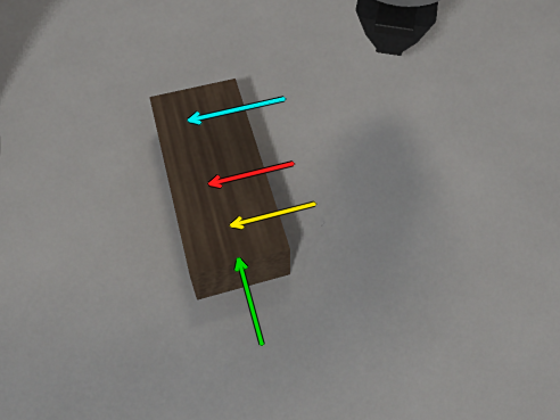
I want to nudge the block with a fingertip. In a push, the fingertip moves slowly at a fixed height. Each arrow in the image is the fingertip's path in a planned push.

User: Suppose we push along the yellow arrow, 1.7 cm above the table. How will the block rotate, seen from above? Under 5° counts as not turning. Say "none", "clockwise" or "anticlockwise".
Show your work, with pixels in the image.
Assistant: The push goes from (314, 203) to (232, 225).
In the image, it goes mostly left.
The center of mass is at (217, 182).
The push's line passes below the center of mass.
Pushing left, below the center of mass, turns it clockwise.
Answer: clockwise
